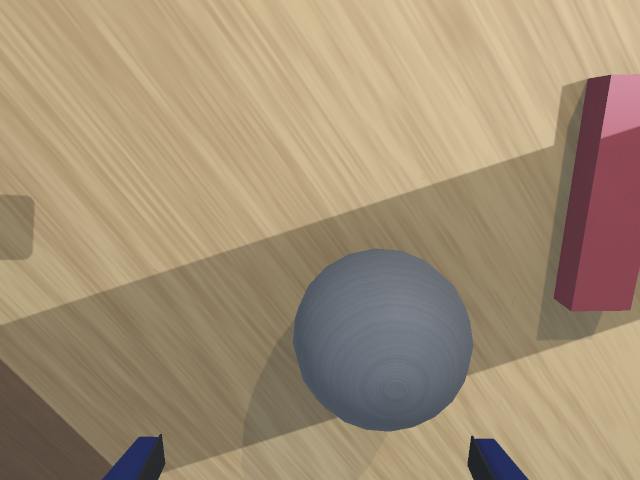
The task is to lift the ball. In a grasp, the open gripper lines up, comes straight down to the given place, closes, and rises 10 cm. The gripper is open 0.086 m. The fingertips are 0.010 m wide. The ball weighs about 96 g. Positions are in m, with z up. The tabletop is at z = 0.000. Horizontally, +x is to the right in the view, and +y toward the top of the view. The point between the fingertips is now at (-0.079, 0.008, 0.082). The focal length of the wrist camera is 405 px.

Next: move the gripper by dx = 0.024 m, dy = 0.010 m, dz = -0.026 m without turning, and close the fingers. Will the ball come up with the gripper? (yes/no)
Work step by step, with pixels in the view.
Open fingertips: (261, 365) and (516, 367)
Their height above the table: 0.056 m
Way in: clear.
The fingers overlap it by 0.012 m from their tips.
They meet a corner or a slope.
That's too steep for friction to hold.
Answer: no
